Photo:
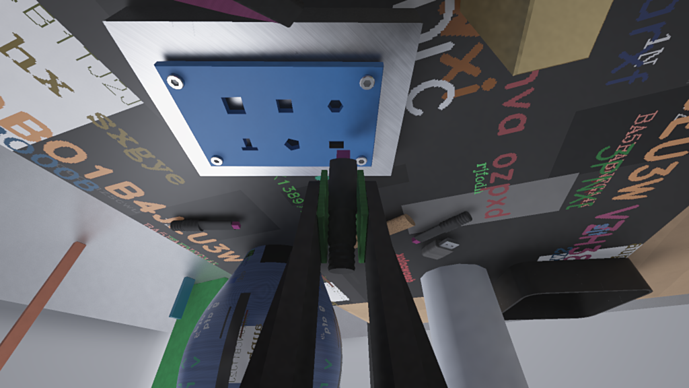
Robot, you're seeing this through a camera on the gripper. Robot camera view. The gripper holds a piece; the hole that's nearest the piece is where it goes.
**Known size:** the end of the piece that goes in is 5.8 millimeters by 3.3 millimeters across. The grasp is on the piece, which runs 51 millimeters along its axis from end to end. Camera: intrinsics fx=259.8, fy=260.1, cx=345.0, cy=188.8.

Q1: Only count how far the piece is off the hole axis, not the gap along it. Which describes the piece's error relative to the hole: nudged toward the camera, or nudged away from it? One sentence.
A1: It's nudged toward the camera.
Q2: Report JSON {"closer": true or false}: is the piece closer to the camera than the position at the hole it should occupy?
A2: {"closer": true}
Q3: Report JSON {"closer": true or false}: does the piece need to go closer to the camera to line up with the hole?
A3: {"closer": false}
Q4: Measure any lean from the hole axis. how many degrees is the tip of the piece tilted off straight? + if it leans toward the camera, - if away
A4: +8°
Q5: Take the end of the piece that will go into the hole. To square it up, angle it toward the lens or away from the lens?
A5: Away from the lens
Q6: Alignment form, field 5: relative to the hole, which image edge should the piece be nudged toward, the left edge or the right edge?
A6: Left edge
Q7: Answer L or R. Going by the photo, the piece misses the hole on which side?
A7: R
